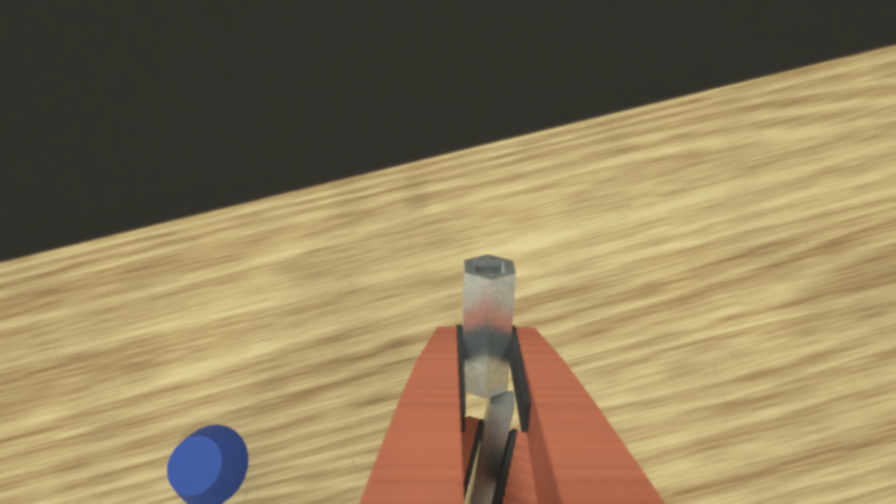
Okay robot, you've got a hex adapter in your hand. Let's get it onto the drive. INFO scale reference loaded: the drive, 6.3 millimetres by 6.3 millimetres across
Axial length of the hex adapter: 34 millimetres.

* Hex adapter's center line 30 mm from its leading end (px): (488, 280)
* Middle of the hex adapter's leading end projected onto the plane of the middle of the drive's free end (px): (482, 385)
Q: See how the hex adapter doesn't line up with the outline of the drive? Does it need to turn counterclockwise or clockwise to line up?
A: clockwise
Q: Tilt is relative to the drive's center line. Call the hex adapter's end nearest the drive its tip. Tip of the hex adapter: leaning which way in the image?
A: Right
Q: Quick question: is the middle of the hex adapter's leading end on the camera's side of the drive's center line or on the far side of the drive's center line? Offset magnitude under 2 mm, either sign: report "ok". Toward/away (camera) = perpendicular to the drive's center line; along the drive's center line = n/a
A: Far side
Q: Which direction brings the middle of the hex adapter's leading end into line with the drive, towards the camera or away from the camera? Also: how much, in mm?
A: Towards, 3 mm
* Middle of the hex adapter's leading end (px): (483, 382)
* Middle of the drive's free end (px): (502, 397)
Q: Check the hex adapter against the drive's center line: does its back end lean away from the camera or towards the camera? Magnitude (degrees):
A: Towards, 2 degrees
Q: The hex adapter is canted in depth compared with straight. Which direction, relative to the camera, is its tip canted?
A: Away from the camera
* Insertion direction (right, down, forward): [-0.15, 0.91, 0.40]
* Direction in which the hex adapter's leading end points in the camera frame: [-0.02, 0.91, 0.42]
